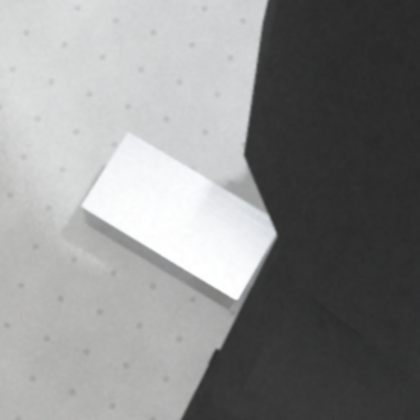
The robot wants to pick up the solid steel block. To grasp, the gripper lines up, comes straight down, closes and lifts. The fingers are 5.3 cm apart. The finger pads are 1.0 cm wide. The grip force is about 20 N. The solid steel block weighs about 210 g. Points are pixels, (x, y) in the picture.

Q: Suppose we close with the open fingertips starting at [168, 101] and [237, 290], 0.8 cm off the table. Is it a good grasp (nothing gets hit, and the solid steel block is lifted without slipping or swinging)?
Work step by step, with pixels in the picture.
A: Way in: a finger hits the solid steel block at [224, 292].
Answer: No.
